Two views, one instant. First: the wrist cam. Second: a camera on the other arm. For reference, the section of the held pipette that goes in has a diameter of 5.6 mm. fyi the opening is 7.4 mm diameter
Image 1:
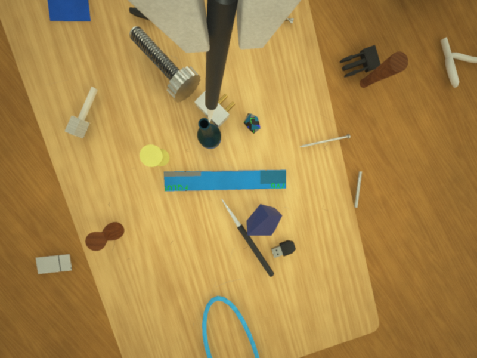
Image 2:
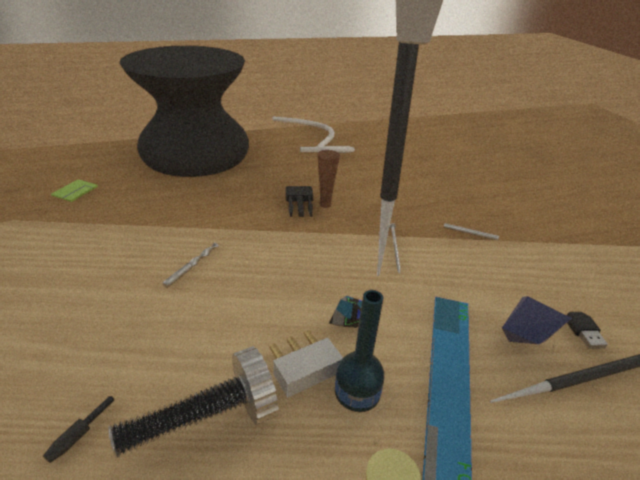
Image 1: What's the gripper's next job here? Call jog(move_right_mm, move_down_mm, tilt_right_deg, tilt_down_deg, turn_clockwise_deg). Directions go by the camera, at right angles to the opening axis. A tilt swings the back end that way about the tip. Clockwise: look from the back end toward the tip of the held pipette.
jog(-5.0, -0.3, -6, 2, 0)
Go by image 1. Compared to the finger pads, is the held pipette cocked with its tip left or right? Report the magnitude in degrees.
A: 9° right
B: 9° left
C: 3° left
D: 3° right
B
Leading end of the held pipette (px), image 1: (209, 121)
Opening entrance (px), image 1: (204, 123)
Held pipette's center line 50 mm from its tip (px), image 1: (211, 98)
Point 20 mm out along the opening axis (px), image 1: (201, 118)
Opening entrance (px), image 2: (373, 296)
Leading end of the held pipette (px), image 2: (378, 275)
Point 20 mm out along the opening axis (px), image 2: (378, 264)
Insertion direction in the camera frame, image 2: [-0.05, 0.81, 0.59]
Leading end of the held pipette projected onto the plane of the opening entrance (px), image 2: (375, 290)
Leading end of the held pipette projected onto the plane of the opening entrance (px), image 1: (210, 124)
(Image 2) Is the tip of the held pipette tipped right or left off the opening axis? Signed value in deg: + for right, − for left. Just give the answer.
2
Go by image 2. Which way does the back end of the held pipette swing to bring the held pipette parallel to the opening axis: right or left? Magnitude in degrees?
Right, 2°
